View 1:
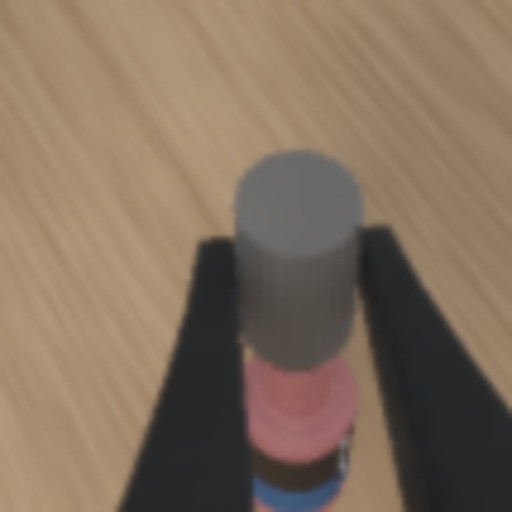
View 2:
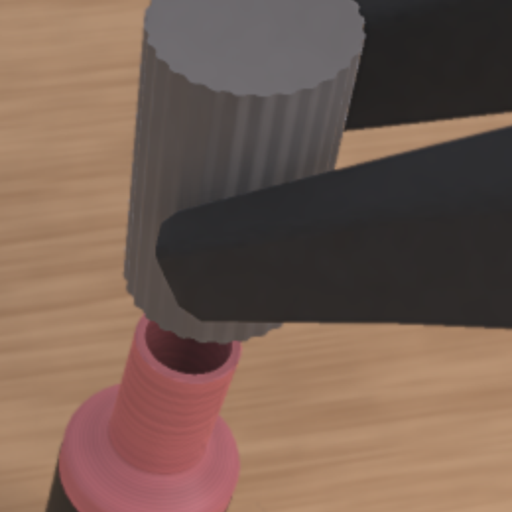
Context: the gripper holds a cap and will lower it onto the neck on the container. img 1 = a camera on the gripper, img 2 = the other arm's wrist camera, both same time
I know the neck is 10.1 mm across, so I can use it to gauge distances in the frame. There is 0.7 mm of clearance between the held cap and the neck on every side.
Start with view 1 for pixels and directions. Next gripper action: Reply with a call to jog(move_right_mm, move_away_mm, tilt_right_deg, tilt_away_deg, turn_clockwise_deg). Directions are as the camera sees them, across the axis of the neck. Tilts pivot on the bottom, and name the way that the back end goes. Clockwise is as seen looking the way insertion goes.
jog(0.6, 0.4, 1, -7, 0)
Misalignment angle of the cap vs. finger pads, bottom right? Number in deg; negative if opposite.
0
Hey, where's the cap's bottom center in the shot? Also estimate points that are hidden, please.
(296, 317)
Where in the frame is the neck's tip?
(299, 344)
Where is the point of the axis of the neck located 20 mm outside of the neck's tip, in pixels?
(302, 282)
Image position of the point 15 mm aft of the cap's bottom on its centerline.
(297, 255)
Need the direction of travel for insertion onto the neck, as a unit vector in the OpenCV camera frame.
[-0.02, 0.63, 0.78]
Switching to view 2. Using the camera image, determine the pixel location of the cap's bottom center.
(215, 274)
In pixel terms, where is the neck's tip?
(188, 339)
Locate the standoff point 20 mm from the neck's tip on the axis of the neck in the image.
(238, 186)
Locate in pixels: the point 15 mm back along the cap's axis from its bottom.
(235, 144)
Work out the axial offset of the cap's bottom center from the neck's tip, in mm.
10.0
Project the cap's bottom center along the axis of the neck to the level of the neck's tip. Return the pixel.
(191, 345)
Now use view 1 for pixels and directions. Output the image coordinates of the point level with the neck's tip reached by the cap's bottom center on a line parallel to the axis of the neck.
(295, 347)
